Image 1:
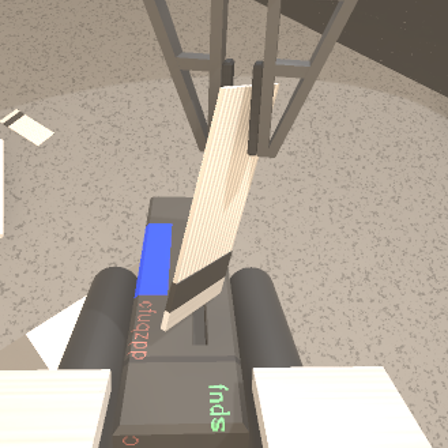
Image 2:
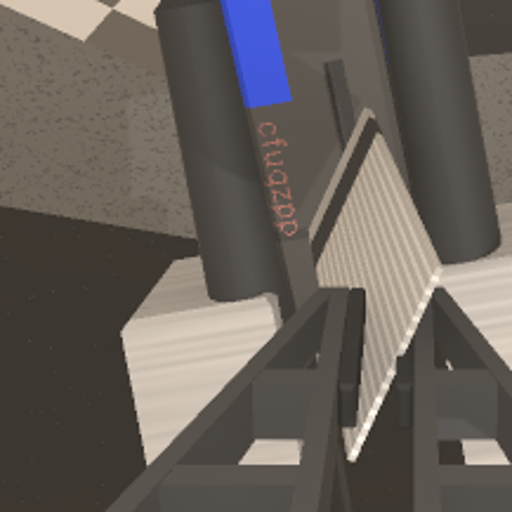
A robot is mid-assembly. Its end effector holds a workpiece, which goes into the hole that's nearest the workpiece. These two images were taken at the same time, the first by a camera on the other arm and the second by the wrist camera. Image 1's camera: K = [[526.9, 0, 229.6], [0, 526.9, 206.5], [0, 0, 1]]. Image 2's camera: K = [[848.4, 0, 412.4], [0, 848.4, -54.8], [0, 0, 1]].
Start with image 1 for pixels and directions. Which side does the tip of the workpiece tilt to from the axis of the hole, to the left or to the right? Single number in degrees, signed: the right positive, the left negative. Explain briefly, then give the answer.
Tip at (192, 309)
30 mm back along its center line: (231, 165)
If it were straight, that would be at (196, 161)
The difference has a component of 35.3 px to the right
At about 5.97 px/mm, that's 35.3 / 5.97 = 5.9 mm
Its back end leans asin(5.9 / 30) = 11° that way, so its tip points to the left
=> -11

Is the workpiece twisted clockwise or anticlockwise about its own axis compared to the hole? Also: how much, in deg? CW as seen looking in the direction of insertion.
clockwise, 36°

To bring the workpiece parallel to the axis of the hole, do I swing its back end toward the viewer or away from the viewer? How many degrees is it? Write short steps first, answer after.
If it were straight, the workpiece would be seen about 54° from end-on
It's seen about 55° from end-on
Its back end leans 55 - 54 = 1° away from the viewer, so its tip points toward the viewer
=> toward, 1°

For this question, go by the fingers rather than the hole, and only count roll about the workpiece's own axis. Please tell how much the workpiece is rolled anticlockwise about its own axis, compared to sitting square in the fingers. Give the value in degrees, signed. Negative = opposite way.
-25

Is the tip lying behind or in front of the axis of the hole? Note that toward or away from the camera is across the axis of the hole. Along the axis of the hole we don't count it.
in front

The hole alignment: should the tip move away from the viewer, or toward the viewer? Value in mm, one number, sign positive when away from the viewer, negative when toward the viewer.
4.2
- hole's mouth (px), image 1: (199, 311)
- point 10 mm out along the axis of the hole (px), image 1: (200, 268)
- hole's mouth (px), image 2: (346, 130)
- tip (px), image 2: (339, 170)
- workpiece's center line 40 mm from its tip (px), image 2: (388, 339)
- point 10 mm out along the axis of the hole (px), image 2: (340, 160)
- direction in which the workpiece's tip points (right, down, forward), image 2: [-0.19, -0.13, 0.97]
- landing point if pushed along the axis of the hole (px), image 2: (342, 159)
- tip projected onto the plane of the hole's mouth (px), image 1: (192, 323)
